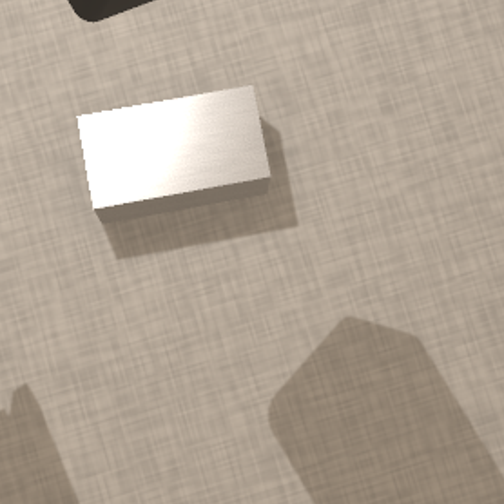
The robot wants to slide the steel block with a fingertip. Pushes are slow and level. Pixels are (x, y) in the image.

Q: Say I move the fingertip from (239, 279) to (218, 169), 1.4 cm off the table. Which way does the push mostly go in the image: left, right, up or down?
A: up

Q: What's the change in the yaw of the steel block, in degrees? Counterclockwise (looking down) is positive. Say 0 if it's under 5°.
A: 27
